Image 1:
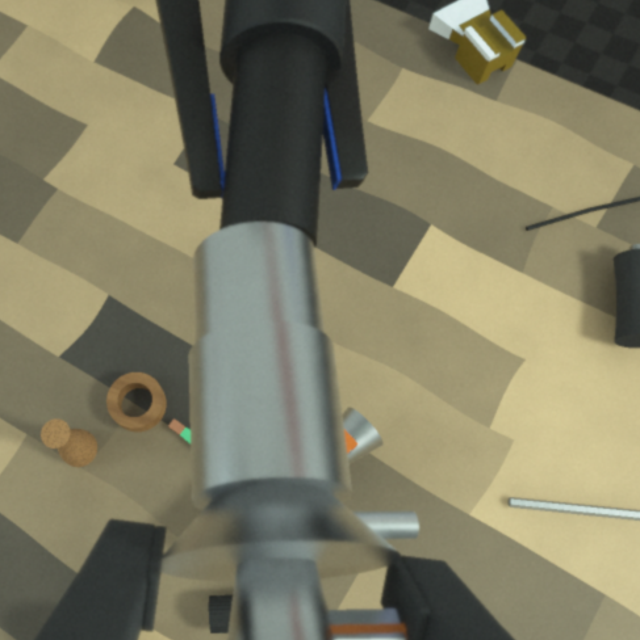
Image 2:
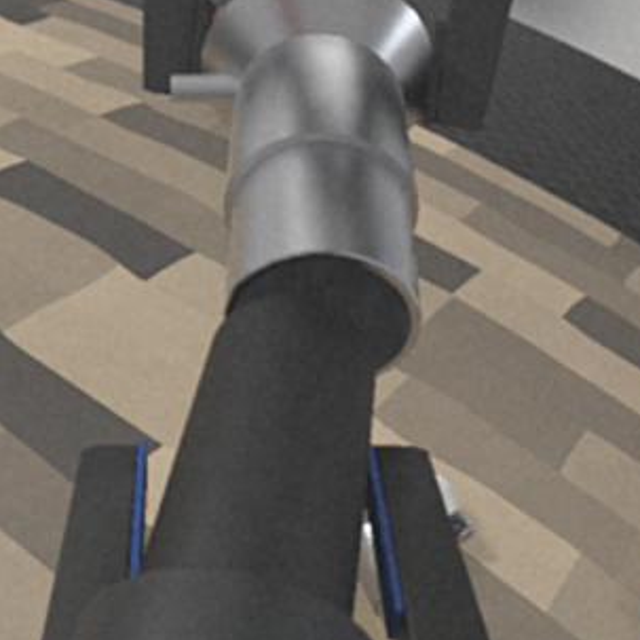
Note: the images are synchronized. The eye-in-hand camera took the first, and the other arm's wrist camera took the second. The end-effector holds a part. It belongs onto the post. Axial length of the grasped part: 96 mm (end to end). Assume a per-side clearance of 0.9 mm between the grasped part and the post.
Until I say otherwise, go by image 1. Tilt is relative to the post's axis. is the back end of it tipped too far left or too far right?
right

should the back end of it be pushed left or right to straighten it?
left

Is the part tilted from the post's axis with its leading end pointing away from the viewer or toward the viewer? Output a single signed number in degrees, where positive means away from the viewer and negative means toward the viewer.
11

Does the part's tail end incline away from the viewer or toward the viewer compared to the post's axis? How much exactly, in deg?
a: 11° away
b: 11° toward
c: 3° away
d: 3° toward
b

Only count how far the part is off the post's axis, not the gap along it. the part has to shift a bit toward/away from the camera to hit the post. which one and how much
away, 4 mm

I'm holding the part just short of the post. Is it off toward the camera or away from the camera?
It's off toward the camera.
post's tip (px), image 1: (267, 241)
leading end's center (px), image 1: (253, 257)
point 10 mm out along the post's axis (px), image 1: (264, 282)
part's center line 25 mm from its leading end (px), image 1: (261, 359)
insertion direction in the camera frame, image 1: [0.10, -0.96, 0.25]
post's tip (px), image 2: (292, 366)
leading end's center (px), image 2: (322, 325)
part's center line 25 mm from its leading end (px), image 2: (321, 208)
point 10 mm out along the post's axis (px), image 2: (300, 324)
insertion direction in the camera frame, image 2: [-0.20, 0.71, -0.67]
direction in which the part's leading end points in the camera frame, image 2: [-0.08, 0.85, -0.52]
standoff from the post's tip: 6 mm
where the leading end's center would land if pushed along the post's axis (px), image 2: (318, 350)
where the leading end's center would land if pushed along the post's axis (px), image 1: (255, 234)

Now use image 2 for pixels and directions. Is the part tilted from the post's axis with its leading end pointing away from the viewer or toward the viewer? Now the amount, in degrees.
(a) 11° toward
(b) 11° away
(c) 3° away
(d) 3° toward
b

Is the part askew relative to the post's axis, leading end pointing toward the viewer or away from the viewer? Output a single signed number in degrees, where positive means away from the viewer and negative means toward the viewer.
11
